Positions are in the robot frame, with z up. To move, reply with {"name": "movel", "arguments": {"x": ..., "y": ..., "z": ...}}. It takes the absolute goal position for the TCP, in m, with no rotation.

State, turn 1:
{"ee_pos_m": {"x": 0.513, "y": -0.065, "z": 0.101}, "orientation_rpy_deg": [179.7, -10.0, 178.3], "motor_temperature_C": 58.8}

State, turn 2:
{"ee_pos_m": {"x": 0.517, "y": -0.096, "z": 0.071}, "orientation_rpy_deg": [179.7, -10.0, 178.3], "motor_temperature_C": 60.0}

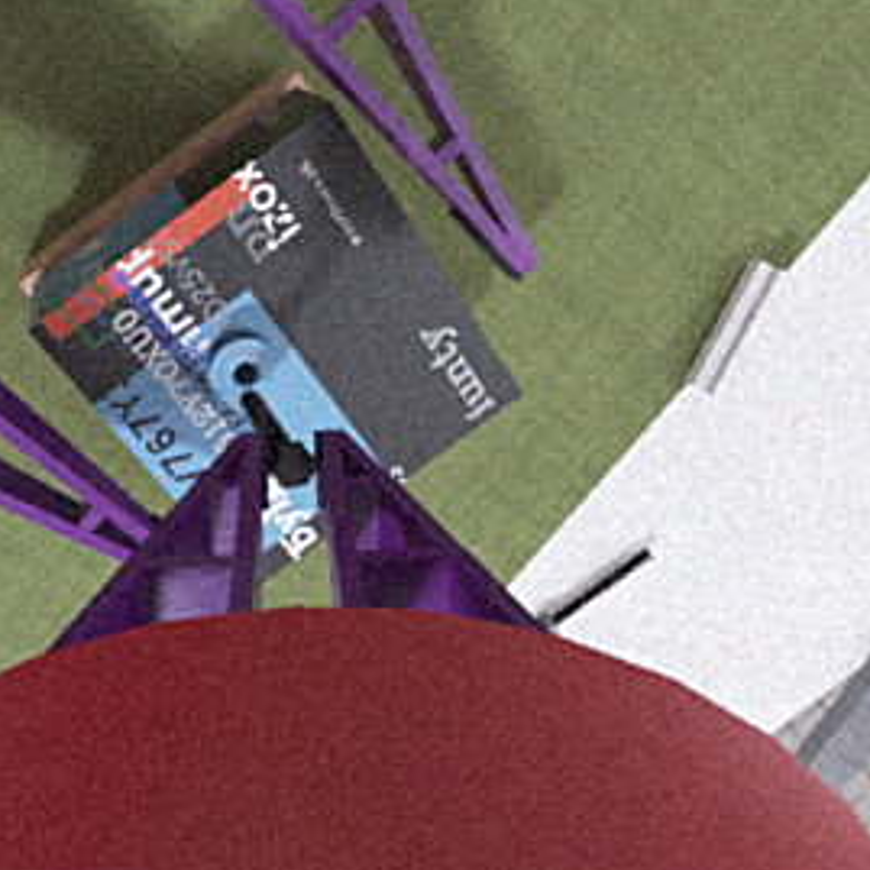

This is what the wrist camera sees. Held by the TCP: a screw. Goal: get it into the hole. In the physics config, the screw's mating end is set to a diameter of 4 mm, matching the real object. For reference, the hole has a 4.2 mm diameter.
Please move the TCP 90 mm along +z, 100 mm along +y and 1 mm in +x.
{"name": "movel", "arguments": {"x": 0.518, "y": 0.004, "z": 0.161}}

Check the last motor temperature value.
60.0 C

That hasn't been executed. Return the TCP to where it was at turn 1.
{"name": "movel", "arguments": {"x": 0.513, "y": -0.065, "z": 0.101}}
